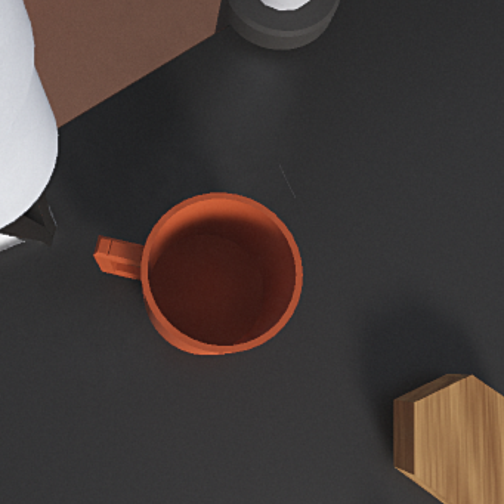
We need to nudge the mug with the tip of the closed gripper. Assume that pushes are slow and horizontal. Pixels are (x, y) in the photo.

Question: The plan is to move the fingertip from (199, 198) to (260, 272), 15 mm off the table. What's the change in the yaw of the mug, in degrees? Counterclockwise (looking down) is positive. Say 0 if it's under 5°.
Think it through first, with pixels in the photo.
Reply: In the photo, it goes mostly down.
The center of mass is at (202, 281). Projected to the push's height, it's at (198, 286).
The push's line passes right of the center of mass.
Pushing down, right of the center of mass, turns it clockwise.
Answer: -56
